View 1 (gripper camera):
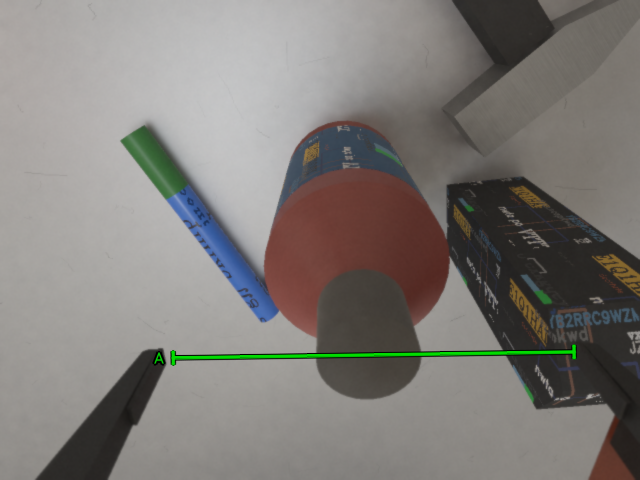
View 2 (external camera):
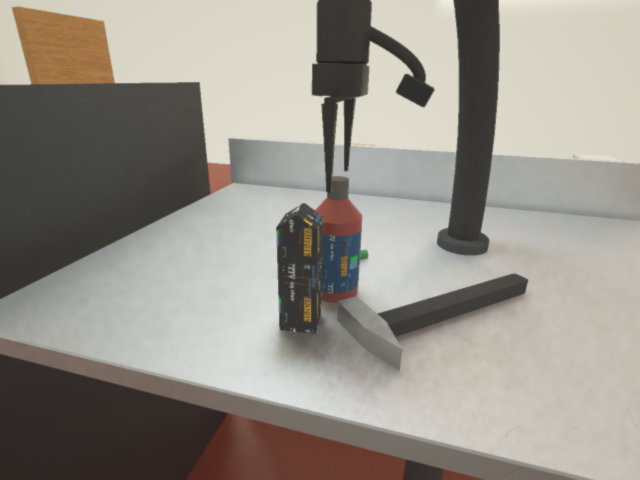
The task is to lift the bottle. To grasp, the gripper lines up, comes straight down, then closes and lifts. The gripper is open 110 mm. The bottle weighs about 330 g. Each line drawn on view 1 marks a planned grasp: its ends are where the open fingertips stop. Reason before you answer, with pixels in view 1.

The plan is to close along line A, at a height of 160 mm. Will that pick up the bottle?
Open fingertips: (173, 357) and (574, 351)
Way in: clear.
The fingers overlap it by 4 mm from their tips.
Width at the pads: 27 mm
Once gripped, the pads press on it head-on.
Weight: about 330 g
Center of mass: (349, 220), 3 mm horizontally from the middle of where it's gripped
The pads can hold that.
Answer: Yes
